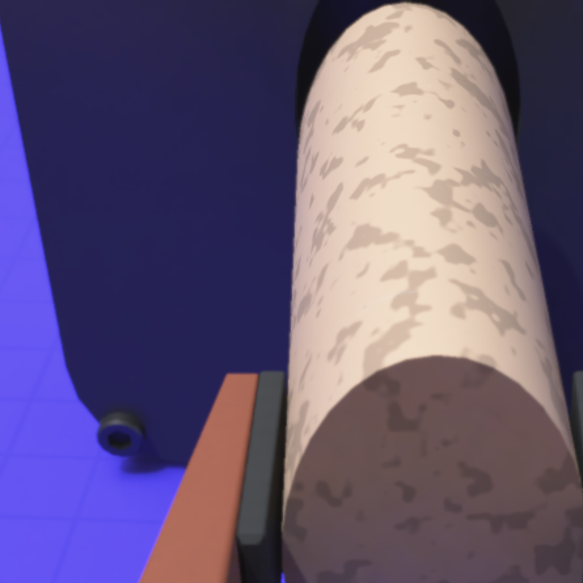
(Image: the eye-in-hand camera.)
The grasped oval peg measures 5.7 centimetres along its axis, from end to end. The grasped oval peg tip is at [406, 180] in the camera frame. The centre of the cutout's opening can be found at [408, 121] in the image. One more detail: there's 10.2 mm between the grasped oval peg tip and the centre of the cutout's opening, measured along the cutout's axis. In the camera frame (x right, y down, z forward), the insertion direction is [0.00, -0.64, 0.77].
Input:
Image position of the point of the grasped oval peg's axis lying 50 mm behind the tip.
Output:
[430, 503]
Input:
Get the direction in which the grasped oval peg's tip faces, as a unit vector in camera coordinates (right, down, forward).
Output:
[-0.05, -0.64, 0.77]
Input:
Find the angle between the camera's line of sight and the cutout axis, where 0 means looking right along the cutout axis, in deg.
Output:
26.9°
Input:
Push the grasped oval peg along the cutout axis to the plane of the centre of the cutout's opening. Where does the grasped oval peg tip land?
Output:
[408, 133]
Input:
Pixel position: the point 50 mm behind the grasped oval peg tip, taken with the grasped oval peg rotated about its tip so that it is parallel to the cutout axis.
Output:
[399, 505]
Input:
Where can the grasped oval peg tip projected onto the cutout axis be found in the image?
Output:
[407, 168]
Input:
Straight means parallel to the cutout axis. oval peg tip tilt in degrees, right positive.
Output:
-2.7
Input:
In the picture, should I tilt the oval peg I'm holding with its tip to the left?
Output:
No
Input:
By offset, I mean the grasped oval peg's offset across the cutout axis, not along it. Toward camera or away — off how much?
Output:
1.3 mm away from the camera.
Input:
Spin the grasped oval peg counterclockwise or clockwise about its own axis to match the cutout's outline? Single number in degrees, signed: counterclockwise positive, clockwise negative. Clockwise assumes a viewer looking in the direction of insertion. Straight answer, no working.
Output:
0.0
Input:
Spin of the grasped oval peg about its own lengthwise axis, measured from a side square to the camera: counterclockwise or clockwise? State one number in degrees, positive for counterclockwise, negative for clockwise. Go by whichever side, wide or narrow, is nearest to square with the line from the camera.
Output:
-3.2
